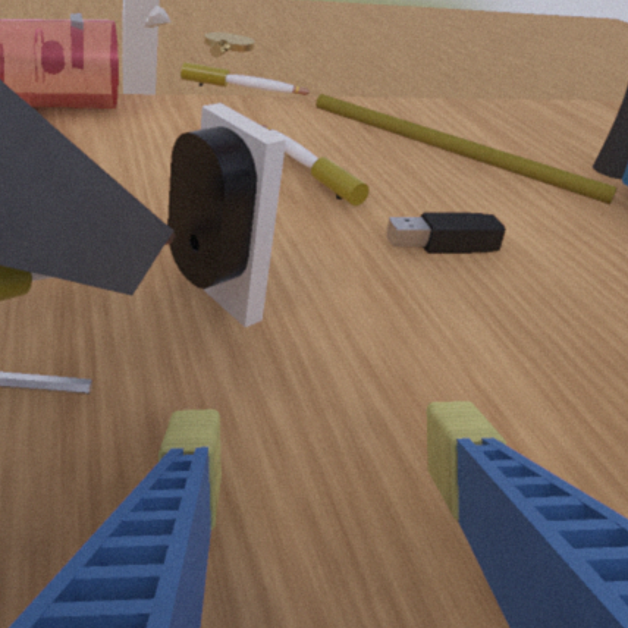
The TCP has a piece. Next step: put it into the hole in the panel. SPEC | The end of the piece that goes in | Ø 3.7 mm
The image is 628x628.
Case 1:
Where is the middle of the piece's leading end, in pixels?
[173, 235]

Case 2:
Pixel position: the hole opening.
[194, 242]

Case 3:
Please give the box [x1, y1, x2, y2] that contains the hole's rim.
[189, 234, 198, 250]

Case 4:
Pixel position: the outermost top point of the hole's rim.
[191, 234]

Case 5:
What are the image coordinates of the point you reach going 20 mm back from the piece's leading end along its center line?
[111, 250]

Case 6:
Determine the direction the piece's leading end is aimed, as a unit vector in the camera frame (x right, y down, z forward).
[0.61, -0.10, 0.79]

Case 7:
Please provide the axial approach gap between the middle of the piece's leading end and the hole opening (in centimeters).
0.28

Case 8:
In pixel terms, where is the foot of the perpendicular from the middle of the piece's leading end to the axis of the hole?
[184, 245]

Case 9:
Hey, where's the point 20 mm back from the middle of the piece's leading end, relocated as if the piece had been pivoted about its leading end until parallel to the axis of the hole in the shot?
[101, 256]

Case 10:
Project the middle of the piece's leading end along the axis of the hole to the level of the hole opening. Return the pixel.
[182, 233]

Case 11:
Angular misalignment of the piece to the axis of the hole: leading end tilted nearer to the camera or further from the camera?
Further

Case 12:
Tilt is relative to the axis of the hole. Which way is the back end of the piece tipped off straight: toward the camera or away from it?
The back end is tipped toward the camera.

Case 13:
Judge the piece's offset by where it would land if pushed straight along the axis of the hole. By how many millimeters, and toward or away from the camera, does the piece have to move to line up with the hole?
4.5 mm toward the camera.

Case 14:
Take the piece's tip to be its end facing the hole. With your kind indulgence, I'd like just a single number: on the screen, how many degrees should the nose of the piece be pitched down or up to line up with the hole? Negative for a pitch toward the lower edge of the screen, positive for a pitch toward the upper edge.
+2°

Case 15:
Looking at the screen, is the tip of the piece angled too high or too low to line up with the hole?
Too low
